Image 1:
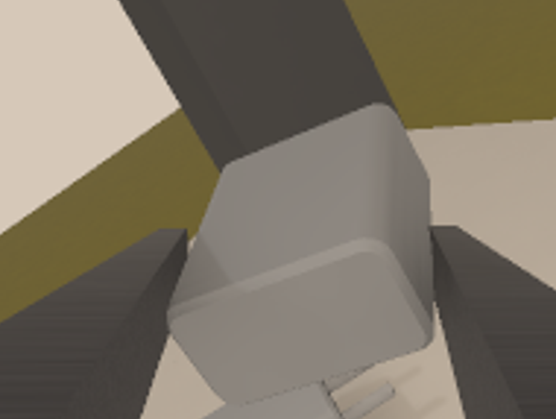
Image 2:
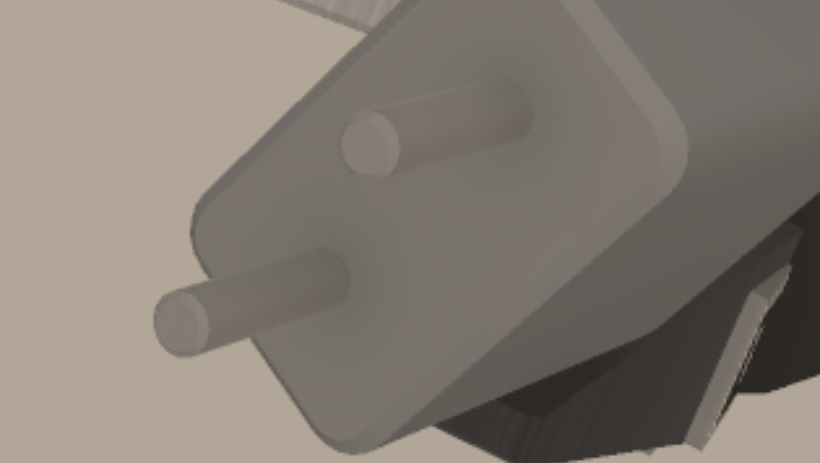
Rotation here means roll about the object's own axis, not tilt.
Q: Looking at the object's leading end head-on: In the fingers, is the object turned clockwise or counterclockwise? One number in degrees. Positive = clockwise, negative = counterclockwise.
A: 26

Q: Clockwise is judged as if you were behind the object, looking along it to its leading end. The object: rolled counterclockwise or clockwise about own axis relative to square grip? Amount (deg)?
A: counterclockwise, 26 degrees
